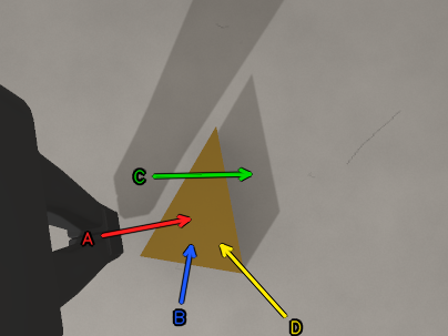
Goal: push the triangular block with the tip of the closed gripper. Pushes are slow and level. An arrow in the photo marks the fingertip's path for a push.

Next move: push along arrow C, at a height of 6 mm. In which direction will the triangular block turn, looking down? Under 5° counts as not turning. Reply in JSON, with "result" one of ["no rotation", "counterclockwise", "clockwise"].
{"result": "clockwise"}

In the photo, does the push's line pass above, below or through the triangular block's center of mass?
Above it

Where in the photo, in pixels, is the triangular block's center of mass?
(201, 218)

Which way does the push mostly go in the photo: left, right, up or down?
right
